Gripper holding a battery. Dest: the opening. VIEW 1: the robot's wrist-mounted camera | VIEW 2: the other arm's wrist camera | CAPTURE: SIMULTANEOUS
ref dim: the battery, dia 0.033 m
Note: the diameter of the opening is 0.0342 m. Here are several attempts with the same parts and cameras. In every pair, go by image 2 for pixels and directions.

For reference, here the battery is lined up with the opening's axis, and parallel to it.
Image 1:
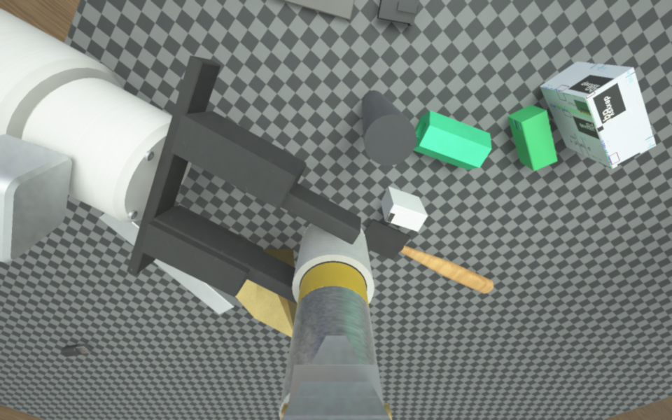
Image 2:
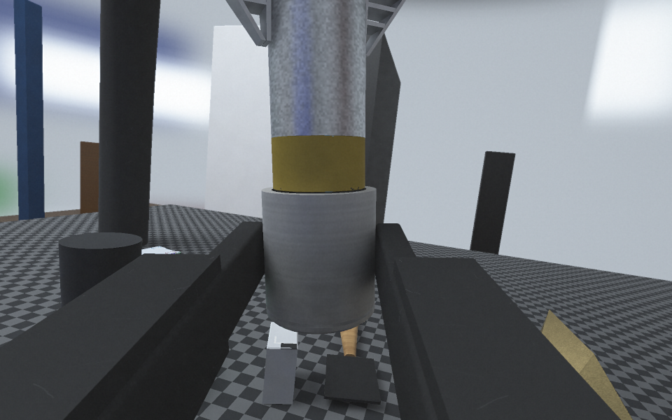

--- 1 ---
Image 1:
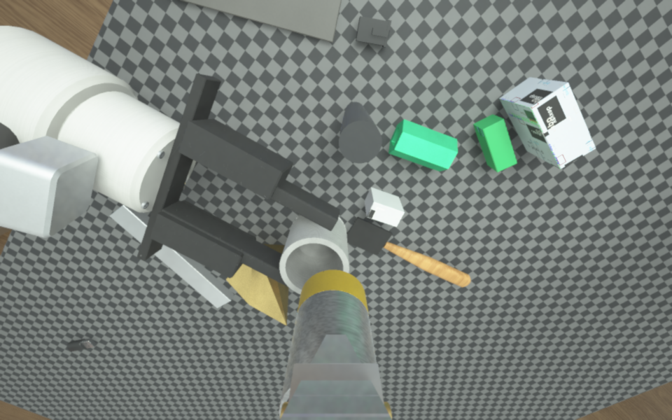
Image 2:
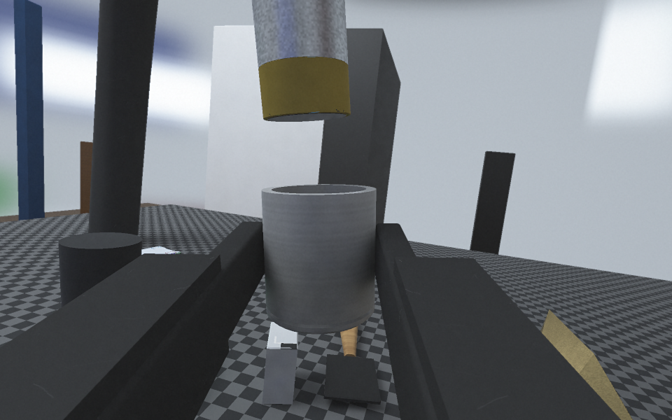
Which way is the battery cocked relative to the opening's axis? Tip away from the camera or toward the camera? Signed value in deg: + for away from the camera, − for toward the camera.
1
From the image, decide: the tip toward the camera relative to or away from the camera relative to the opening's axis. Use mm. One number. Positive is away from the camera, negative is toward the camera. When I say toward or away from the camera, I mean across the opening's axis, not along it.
10.5
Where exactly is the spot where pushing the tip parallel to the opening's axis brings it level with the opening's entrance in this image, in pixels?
(308, 186)
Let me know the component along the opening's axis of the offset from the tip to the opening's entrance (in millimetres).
26.0 mm

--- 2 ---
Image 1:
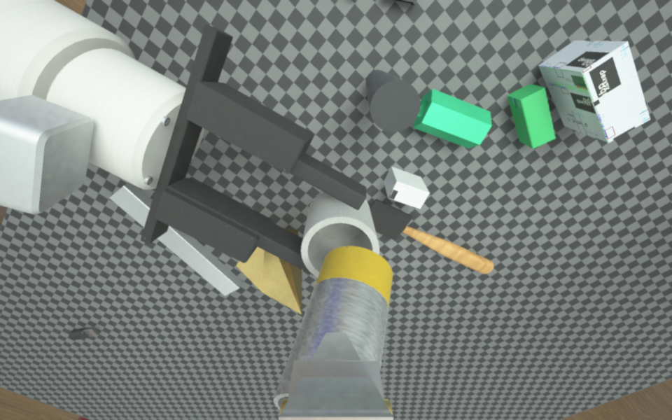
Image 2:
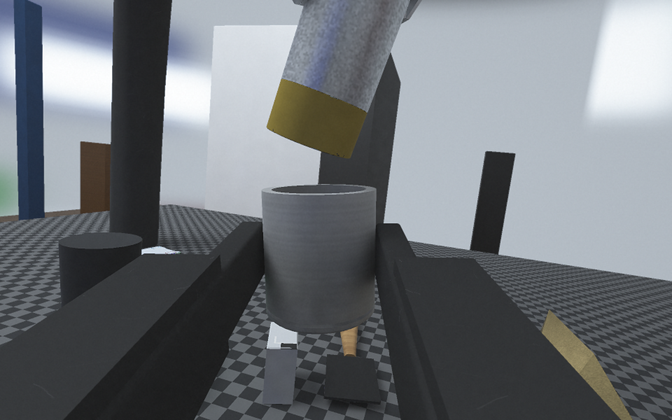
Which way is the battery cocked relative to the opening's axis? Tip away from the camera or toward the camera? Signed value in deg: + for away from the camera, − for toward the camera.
7
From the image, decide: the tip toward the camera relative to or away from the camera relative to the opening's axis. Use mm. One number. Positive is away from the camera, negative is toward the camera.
7.2
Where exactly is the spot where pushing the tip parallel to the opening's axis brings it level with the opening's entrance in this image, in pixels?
(309, 187)
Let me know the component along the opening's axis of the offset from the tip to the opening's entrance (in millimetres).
16.5 mm

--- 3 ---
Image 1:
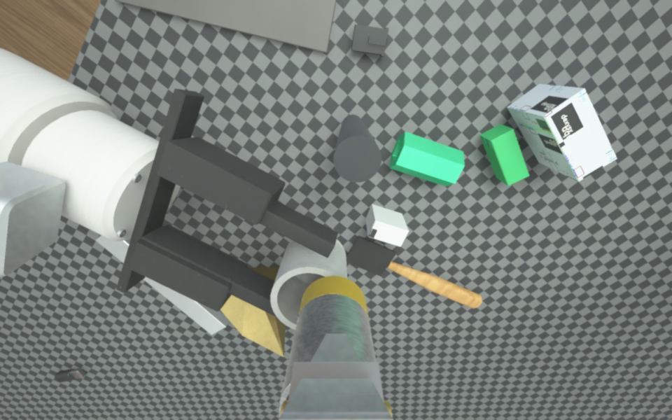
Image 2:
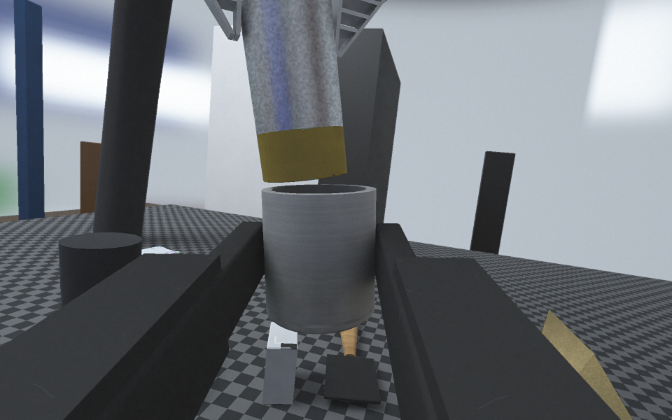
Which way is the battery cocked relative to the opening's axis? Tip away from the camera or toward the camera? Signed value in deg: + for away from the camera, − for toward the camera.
2
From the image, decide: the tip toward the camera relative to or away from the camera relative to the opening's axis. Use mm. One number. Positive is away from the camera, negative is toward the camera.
11.6
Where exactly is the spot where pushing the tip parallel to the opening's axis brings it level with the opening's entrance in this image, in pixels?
(305, 186)
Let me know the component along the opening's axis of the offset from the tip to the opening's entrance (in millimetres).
3.7 mm
